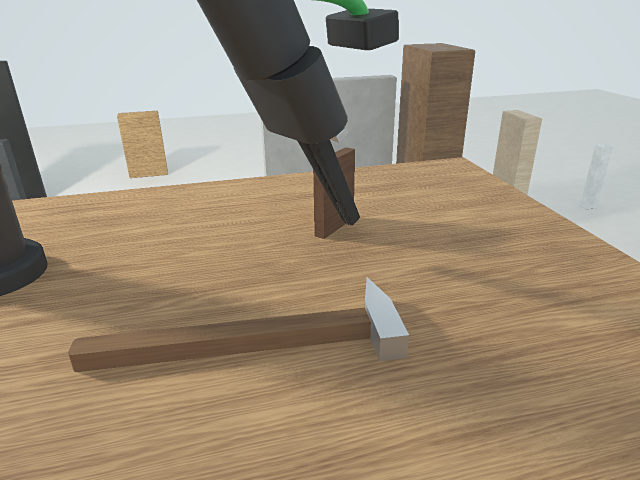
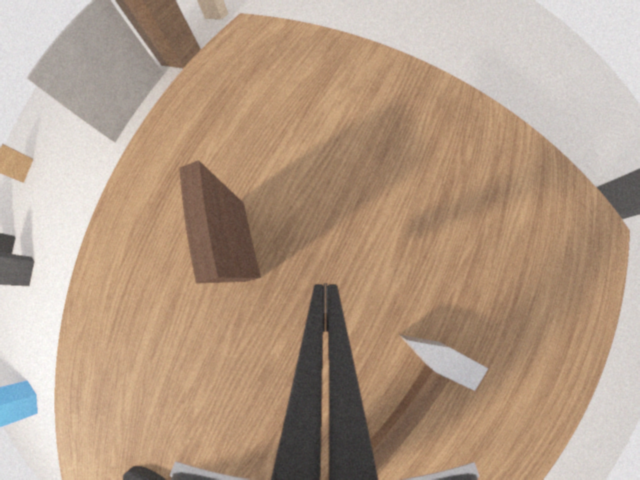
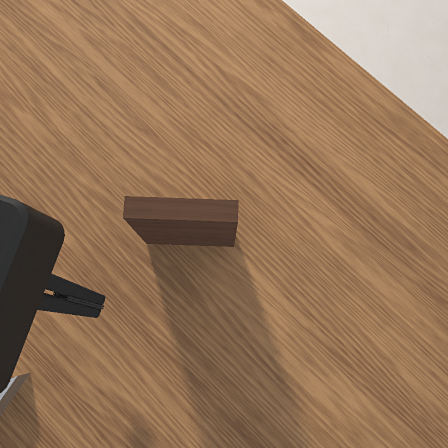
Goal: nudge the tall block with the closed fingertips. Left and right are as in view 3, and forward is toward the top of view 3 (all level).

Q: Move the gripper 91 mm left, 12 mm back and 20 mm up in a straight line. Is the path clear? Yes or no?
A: Yes
